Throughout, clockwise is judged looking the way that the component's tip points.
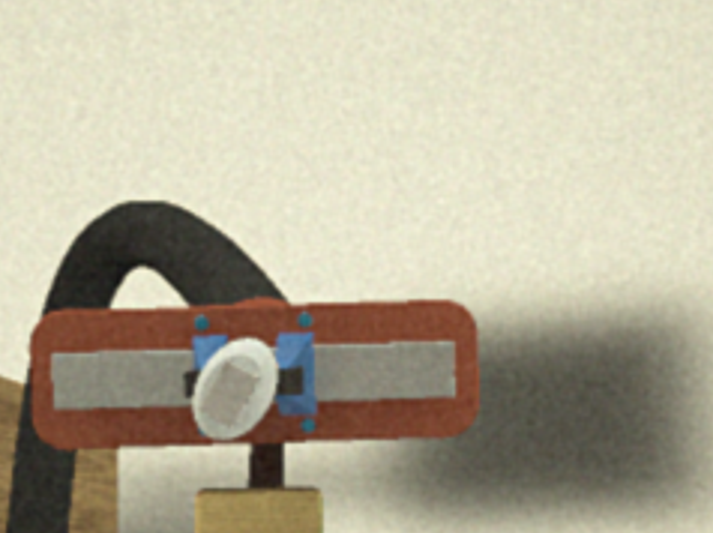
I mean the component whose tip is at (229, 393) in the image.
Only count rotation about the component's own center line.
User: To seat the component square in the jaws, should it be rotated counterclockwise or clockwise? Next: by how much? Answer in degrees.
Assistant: Clockwise, 30.3 degrees

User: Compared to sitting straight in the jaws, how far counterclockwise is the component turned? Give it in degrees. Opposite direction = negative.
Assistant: 30.3
